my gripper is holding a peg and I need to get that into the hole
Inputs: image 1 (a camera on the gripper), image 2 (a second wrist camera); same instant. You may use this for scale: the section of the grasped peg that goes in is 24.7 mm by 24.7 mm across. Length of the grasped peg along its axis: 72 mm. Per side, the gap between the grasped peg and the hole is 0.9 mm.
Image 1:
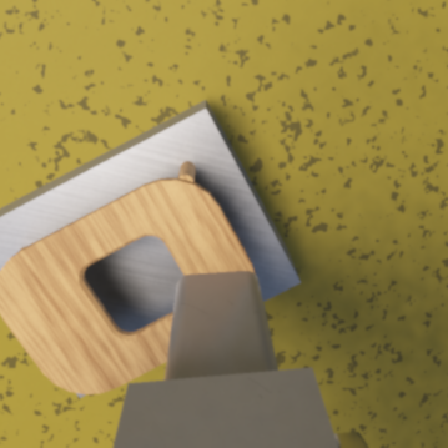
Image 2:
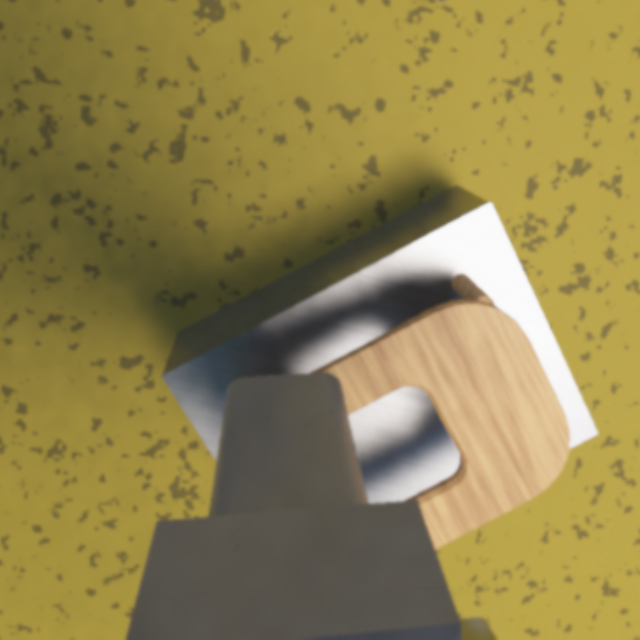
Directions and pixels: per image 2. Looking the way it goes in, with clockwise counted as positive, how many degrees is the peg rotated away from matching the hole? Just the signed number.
+26.0
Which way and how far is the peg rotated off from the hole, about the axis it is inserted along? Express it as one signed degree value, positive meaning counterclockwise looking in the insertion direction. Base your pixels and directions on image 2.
-26.0°
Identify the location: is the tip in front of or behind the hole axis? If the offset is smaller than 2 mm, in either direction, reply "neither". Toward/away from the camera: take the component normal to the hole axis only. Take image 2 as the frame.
in front
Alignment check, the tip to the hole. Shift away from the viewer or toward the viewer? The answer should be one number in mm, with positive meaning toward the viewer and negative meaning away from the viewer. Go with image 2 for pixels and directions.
-12.2
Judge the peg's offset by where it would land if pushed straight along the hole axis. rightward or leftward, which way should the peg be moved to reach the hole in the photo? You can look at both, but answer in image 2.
rightward
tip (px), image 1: (219, 309)
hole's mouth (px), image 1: (139, 288)
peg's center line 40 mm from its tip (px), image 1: (223, 410)
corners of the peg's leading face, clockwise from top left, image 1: (175, 275), (258, 269), (260, 342), (180, 348)
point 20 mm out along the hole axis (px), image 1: (127, 328)
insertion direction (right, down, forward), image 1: [-0.10, -0.21, 0.97]
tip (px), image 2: (286, 427)
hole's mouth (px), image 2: (393, 456)
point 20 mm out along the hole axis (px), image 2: (412, 515)
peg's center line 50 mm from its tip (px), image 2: (294, 615)
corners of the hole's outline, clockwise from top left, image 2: (312, 436), (420, 380), (470, 474), (366, 528)
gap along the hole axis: 0.2 mm
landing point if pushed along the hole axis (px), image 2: (286, 427)
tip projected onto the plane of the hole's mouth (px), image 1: (219, 309)
